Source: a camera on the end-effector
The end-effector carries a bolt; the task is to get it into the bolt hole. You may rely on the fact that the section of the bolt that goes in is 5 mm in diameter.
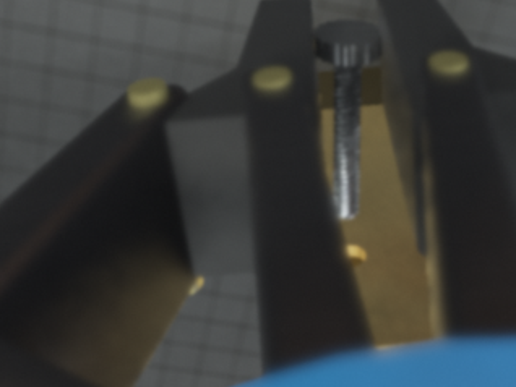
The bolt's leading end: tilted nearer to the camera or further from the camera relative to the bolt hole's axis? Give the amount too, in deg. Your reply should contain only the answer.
0°
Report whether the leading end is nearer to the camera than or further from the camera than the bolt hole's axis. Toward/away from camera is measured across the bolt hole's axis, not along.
Nearer
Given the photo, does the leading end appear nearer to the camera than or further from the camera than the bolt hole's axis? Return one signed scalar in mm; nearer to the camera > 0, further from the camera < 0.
0.9
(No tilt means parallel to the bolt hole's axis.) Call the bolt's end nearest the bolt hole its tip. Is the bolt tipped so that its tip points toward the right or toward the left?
Its tip points toward the left.
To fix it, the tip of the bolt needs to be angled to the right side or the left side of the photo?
It needs to be angled to the right side.
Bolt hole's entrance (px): [349, 256]
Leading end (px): [345, 212]
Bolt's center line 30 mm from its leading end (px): [347, 68]
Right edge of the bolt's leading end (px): [358, 211]
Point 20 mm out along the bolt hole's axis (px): [342, 170]
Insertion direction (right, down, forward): [0.08, 0.92, 0.39]
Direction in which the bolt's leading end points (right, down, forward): [0.00, 0.92, 0.38]
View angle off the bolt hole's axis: 50°
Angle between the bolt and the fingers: 90°
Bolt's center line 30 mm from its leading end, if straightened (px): [333, 69]
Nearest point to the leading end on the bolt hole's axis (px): [345, 209]
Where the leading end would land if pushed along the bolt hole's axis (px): [349, 259]
